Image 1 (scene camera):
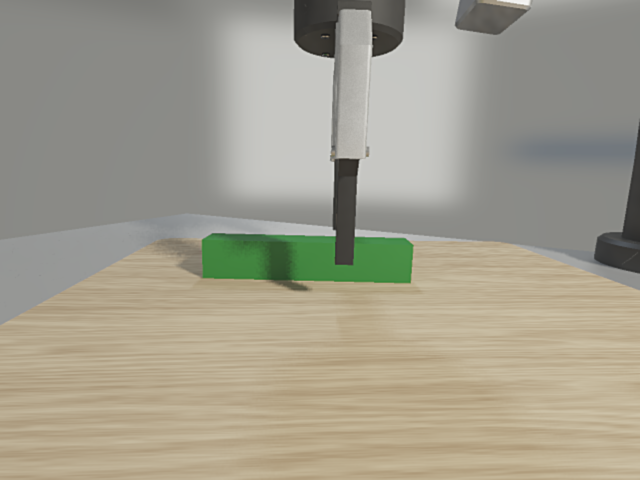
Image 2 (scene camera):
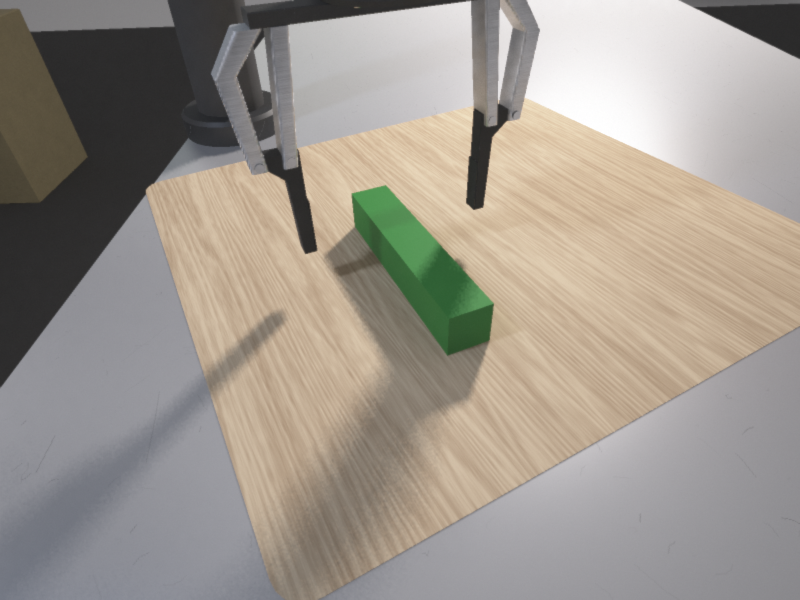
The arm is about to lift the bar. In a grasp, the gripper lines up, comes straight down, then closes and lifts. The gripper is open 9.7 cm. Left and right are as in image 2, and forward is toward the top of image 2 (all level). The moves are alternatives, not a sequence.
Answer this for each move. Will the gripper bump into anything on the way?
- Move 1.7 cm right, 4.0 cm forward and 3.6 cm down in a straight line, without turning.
Yes.
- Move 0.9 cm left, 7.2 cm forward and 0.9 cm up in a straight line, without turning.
No.
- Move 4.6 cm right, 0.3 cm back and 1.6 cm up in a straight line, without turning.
No.
